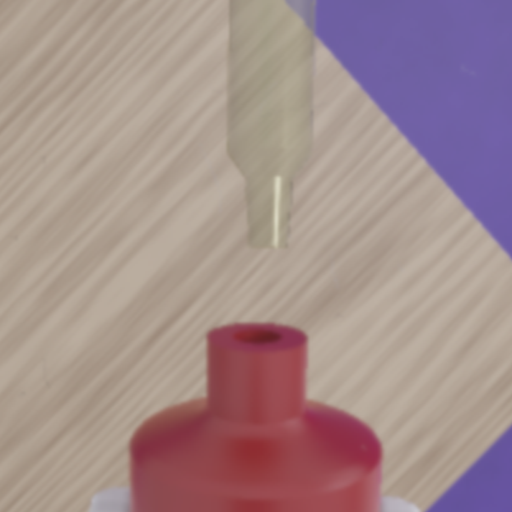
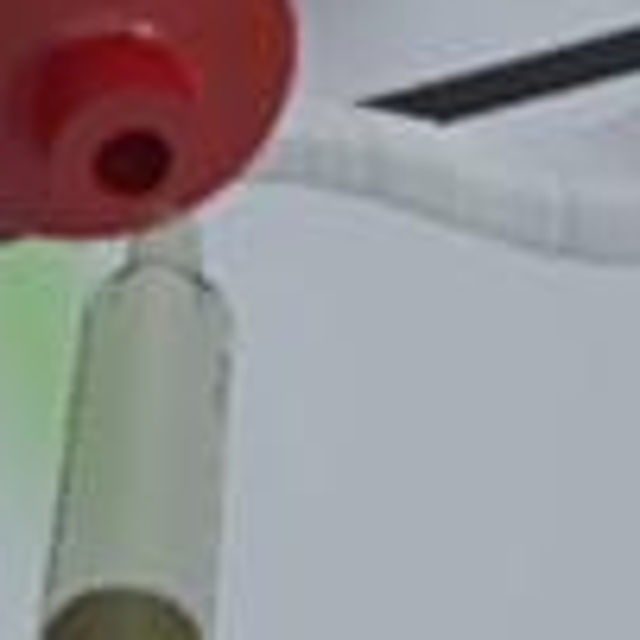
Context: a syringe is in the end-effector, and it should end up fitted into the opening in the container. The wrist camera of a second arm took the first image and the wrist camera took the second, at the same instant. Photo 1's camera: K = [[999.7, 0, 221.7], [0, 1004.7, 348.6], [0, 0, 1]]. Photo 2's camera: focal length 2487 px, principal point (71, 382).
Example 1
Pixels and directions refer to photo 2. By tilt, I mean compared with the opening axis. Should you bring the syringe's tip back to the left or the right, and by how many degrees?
The left, 14°
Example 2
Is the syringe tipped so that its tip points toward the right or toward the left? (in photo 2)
Its tip points toward the right.
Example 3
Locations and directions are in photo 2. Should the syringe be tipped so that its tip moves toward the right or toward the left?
Its tip should move toward the left.
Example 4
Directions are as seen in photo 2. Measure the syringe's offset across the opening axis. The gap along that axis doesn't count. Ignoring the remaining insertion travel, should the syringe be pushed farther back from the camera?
Yes.
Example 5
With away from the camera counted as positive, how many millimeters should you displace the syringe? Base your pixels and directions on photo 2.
1.0 mm
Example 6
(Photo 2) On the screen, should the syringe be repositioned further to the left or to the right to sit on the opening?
It should be repositioned further to the left.
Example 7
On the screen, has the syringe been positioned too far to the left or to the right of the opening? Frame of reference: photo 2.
It has been positioned too far to the right.
